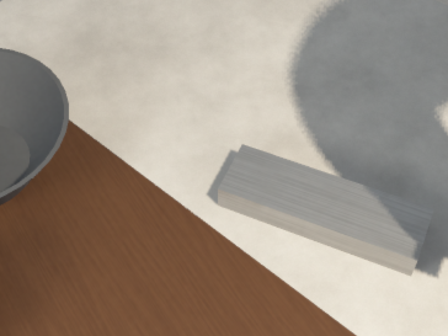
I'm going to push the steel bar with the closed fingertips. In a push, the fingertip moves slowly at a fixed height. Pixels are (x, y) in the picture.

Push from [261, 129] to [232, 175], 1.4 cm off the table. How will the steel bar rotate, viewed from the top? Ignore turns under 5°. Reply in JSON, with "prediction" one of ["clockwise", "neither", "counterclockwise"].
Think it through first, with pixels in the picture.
In the picture, it goes mostly down.
The center of mass is at [322, 207].
The push's line passes left of the center of mass.
Pushing down, left of the center of mass, turns it counterclockwise.
Answer: {"prediction": "counterclockwise"}
